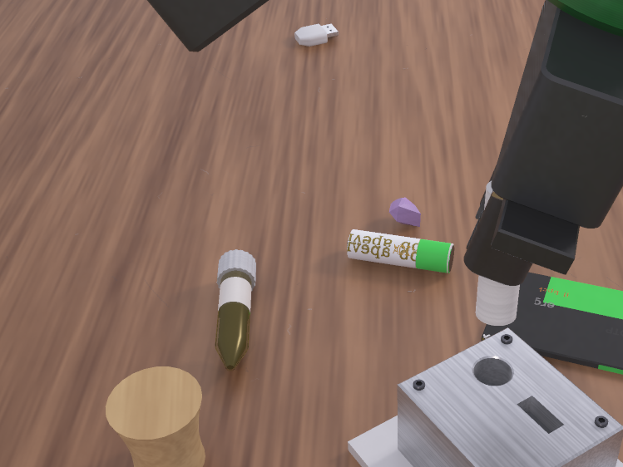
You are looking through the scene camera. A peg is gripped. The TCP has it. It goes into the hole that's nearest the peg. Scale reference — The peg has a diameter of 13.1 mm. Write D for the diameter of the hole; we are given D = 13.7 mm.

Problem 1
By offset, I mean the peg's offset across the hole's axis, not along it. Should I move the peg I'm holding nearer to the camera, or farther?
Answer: I should move it farther.

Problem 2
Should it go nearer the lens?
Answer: No

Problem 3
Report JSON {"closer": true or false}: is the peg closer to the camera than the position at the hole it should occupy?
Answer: {"closer": true}

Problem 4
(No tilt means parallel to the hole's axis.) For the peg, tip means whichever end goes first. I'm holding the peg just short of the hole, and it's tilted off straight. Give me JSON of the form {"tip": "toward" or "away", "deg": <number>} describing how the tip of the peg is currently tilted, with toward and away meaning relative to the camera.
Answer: {"tip": "toward", "deg": 8}

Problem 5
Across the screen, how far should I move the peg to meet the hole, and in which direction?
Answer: 0.8 mm to the right
